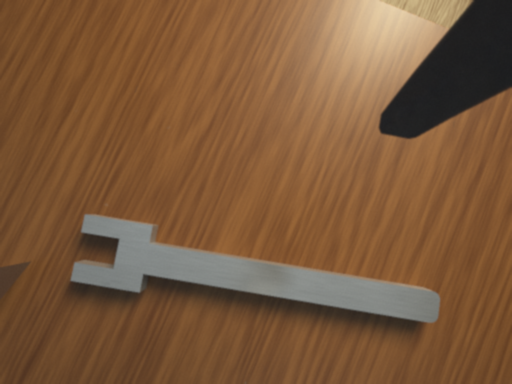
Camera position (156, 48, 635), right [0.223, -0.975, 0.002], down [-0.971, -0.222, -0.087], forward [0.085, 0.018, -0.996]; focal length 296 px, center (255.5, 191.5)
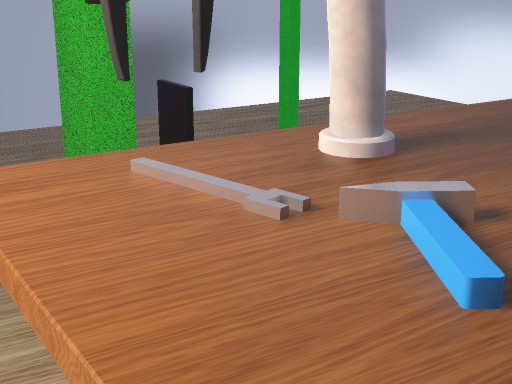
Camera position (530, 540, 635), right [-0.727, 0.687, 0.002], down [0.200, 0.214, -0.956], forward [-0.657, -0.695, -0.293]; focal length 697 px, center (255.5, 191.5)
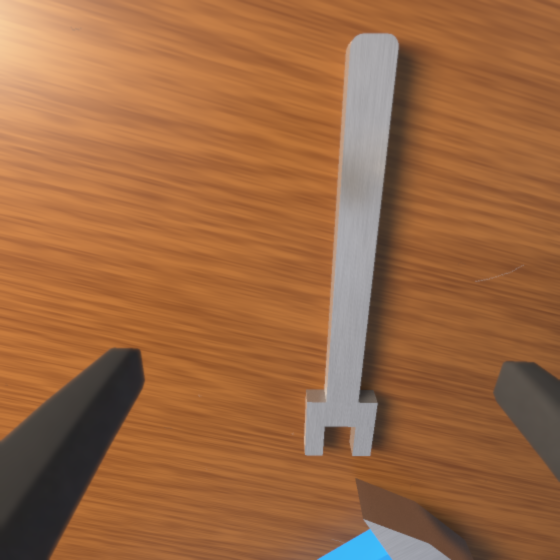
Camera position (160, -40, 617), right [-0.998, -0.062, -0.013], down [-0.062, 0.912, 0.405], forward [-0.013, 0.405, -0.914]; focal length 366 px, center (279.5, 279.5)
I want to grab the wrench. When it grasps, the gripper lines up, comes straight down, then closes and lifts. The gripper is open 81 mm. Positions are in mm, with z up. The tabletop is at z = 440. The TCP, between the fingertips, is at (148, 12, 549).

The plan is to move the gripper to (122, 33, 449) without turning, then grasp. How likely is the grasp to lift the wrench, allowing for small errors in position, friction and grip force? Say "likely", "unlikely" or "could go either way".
could go either way
